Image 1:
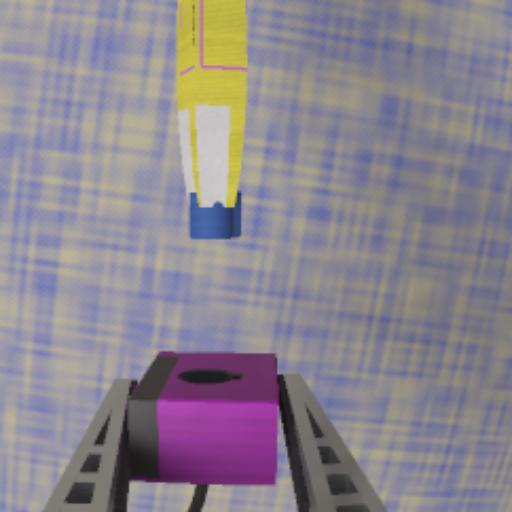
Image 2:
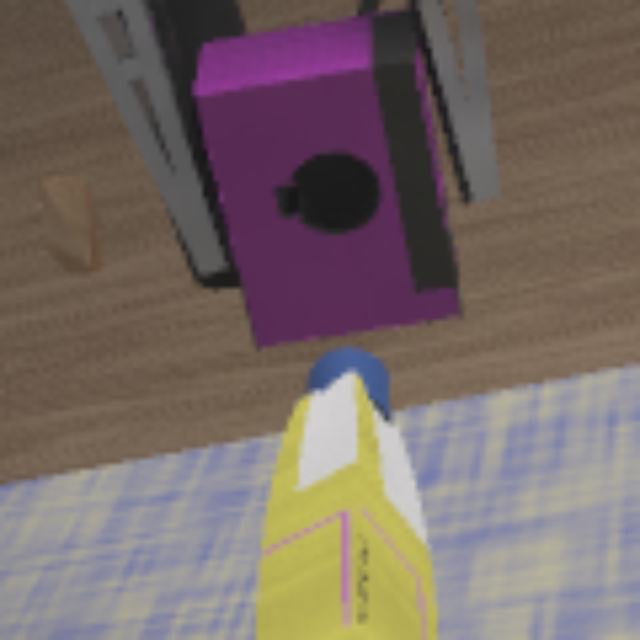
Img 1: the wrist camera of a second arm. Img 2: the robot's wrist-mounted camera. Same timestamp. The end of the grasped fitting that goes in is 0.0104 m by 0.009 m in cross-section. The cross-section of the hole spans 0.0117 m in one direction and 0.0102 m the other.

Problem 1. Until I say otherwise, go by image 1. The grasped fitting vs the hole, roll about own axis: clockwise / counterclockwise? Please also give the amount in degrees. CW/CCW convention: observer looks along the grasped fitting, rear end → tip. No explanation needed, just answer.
counterclockwise, 23 degrees

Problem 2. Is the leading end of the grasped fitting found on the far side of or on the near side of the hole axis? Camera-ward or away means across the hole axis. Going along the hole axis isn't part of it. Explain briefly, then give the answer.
Image 1: tip at (211, 238), hole at (206, 376)
Image 2: tip at (348, 381), hole at (334, 193)
Let g be the gap along the axis, d the offset away from image 1's camera, and s the offset to the right in image 1
s ≈ 1.0 mm
In image 1 it looks 27.7 mm out along the axis: 0.96 g + 0.27 d = 27.7
In image 2 it looks 20.3 mm out along the axis: 0.45 g + 0.86 d + 0.25 s = 20.3
Solving: g = 26.1 mm, d = 9.6 mm
=> far side
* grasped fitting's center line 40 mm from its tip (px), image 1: (210, 41)
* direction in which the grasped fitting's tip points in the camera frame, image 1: [0.00, 1.00, 0.07]
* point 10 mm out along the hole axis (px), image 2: (334, 233)
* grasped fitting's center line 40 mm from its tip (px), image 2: (348, 623)
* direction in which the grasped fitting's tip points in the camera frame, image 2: [0.02, -0.53, 0.85]
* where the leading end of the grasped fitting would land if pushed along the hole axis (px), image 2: (347, 264)
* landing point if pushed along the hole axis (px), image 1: (211, 363)

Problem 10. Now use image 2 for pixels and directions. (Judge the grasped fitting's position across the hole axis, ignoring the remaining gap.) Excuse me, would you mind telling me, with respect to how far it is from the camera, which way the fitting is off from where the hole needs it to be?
Too far from the camera

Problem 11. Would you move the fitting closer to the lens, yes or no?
Yes
